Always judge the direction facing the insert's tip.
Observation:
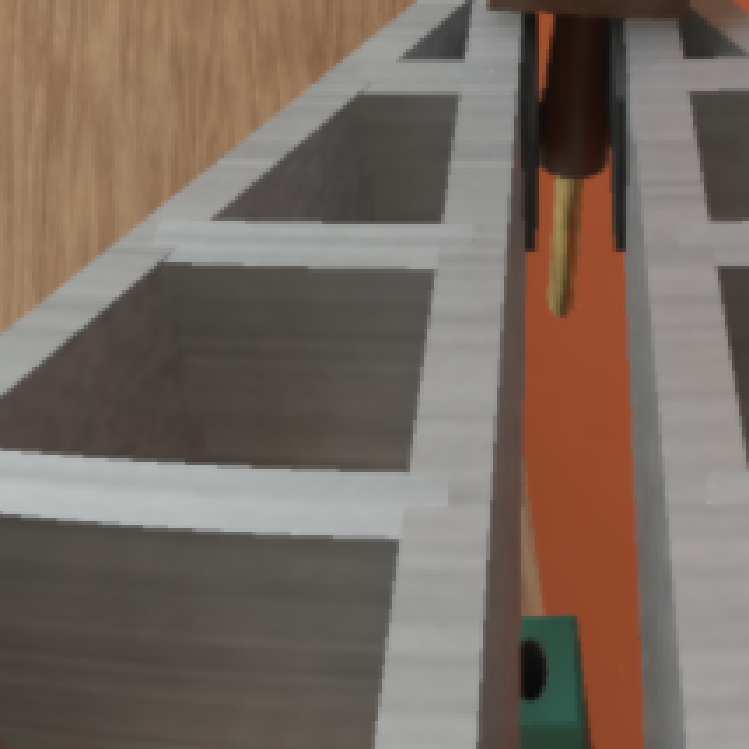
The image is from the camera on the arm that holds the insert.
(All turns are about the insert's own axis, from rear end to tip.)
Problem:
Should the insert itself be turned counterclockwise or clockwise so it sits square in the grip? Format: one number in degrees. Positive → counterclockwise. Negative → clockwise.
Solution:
0
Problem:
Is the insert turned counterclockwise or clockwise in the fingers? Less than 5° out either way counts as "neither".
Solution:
neither
